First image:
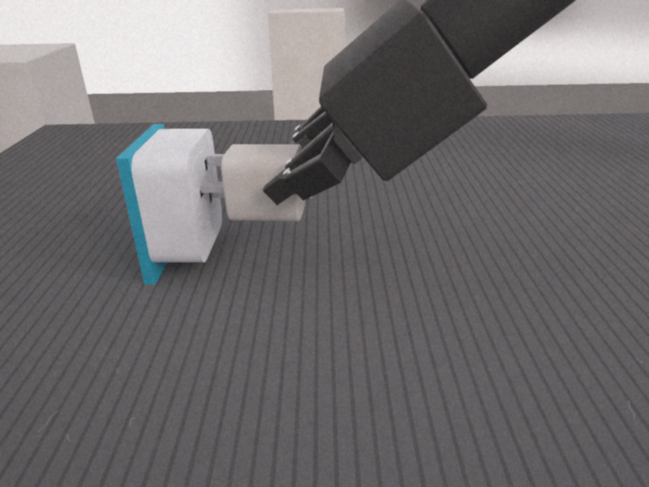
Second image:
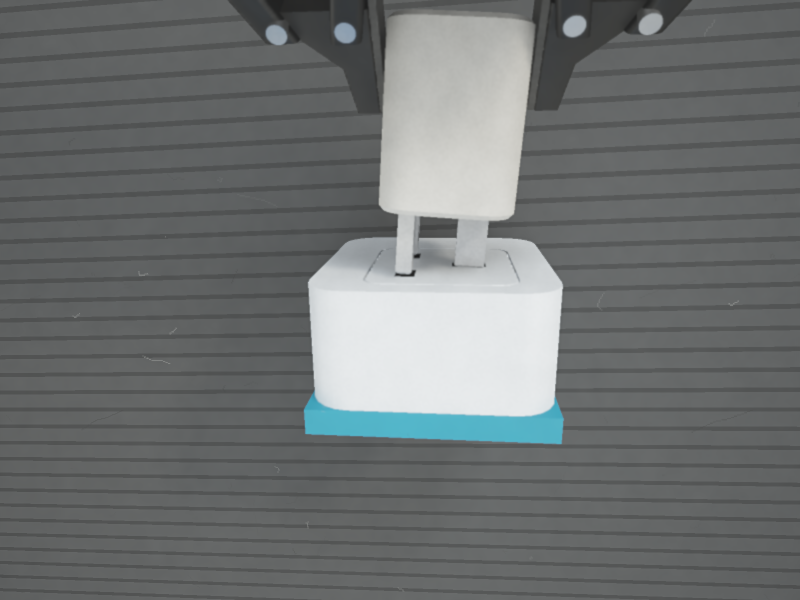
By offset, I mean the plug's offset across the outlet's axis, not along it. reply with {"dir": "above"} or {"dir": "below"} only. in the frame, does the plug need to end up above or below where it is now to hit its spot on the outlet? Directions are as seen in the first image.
{"dir": "below"}
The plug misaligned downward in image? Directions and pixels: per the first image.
No
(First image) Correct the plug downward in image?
Yes
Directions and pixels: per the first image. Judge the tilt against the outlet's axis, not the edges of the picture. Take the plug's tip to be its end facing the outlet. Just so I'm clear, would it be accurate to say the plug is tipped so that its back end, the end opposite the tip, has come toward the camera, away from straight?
Yes
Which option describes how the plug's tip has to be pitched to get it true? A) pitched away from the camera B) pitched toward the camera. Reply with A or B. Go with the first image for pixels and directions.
B
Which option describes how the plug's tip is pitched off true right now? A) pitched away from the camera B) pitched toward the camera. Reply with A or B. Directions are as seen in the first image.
A
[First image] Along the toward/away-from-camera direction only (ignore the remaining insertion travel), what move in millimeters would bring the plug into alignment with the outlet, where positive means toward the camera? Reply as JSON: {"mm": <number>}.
{"mm": -1}
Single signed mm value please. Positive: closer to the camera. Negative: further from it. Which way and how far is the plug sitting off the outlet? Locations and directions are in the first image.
1
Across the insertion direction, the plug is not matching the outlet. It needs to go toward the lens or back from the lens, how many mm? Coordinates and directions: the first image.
Back from the lens, 1 mm.
